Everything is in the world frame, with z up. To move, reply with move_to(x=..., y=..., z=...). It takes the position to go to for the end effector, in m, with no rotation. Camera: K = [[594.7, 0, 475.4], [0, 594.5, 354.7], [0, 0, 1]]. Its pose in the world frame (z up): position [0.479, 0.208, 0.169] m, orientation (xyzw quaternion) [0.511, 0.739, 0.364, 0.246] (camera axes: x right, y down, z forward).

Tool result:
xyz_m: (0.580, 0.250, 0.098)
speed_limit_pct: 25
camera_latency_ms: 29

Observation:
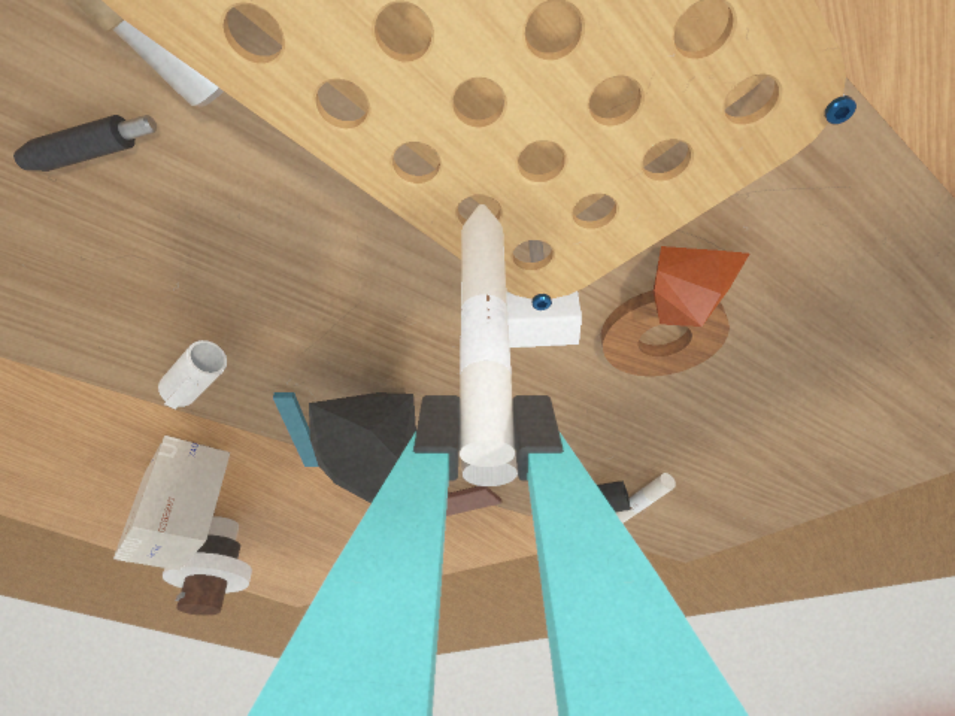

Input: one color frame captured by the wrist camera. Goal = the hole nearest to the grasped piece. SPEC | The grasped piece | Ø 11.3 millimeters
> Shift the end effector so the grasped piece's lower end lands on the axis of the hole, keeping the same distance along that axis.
move_to(x=0.583, y=0.250, z=0.098)
